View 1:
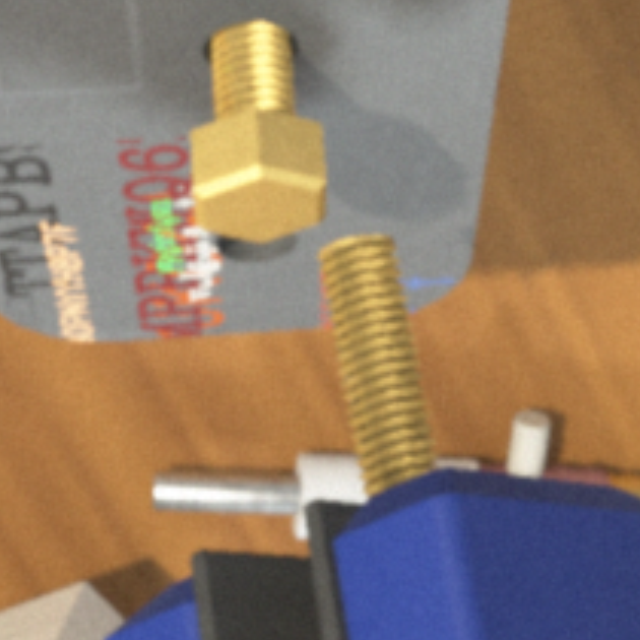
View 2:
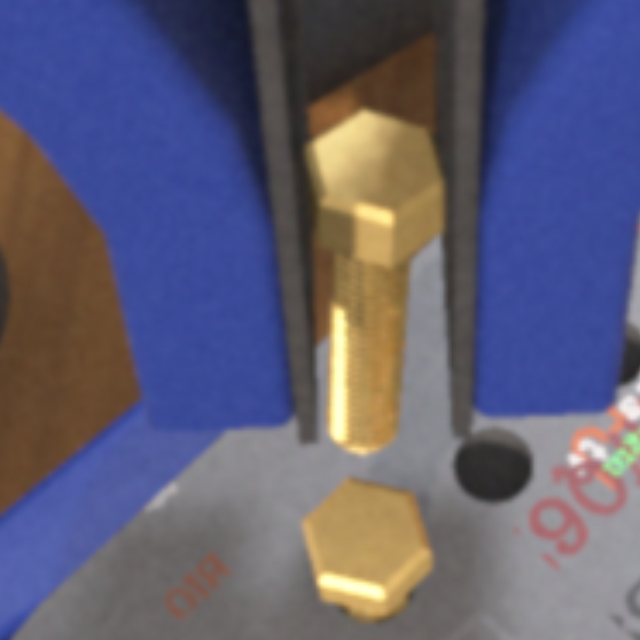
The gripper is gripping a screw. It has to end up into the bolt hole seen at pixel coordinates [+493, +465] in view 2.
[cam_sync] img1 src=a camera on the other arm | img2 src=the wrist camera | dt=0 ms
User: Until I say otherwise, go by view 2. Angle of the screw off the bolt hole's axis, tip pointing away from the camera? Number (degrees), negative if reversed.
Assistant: -13
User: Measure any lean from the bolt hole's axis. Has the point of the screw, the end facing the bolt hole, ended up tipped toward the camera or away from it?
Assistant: Toward the camera
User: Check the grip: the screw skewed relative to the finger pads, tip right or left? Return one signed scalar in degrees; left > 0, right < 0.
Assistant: 4
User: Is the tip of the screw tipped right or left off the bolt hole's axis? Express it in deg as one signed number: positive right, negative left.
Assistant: -5
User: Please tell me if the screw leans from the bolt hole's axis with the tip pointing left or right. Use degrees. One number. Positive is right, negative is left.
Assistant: -5
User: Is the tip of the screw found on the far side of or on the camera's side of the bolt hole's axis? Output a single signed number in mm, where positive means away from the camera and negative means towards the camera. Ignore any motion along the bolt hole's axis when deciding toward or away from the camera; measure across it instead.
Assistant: 0
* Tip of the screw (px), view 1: (356, 246)
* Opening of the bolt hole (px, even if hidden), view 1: (253, 153)
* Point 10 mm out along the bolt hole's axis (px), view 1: (264, 321)
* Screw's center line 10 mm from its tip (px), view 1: (394, 447)
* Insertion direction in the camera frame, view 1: [-0.09, -0.81, 0.59]
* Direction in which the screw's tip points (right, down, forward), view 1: [-0.19, -0.90, 0.38]
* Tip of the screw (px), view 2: (363, 424)
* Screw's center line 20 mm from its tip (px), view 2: (375, 193)
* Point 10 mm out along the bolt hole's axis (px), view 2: (494, 404)
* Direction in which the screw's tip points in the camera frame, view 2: [-0.12, 0.56, 0.82]
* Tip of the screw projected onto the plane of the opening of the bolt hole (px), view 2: (370, 478)
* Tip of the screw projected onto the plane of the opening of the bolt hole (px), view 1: (341, 92)
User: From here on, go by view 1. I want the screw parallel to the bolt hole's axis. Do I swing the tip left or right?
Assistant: Right
